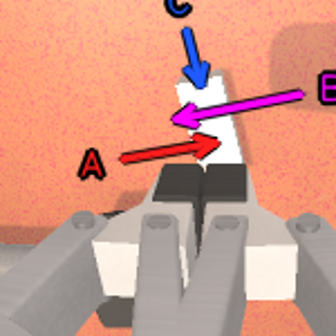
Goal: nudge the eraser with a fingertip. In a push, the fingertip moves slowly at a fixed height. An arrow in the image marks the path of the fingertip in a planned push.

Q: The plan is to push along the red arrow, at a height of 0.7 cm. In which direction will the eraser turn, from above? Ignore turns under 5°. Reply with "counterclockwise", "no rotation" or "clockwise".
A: counterclockwise

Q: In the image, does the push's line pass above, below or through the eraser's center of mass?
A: Below it

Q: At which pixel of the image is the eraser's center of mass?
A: (212, 126)

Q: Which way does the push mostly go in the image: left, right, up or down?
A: right

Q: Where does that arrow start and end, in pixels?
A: From (123, 159) to (214, 143)
